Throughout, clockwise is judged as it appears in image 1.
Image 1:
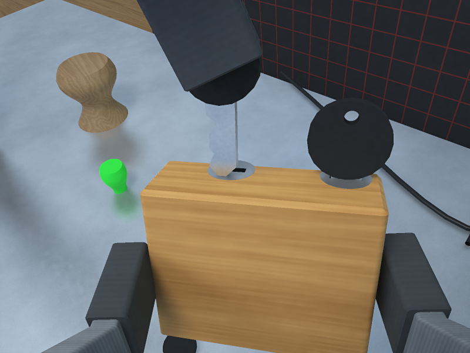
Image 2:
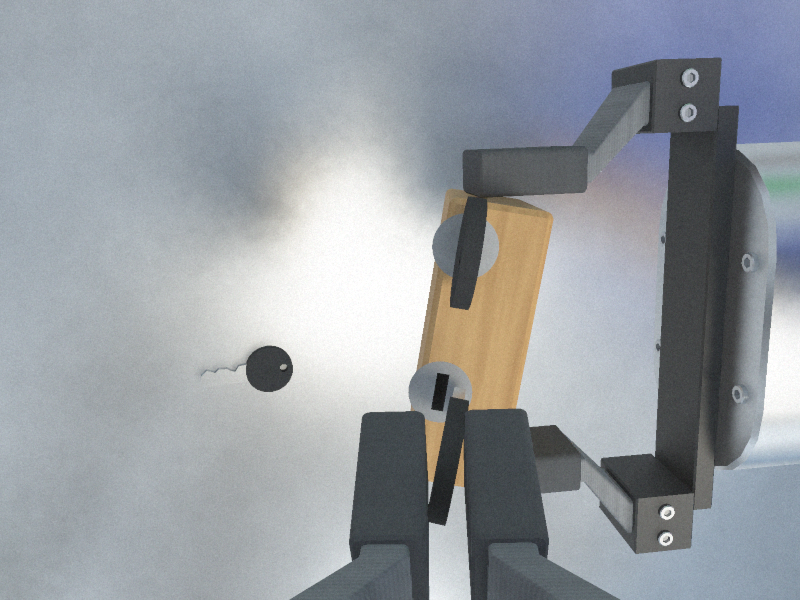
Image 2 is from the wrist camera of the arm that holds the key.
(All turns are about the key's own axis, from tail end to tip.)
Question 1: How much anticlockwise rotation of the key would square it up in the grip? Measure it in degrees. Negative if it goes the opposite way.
12.3

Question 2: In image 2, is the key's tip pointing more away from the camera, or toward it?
away

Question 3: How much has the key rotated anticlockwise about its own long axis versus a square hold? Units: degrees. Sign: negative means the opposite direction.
-12.3
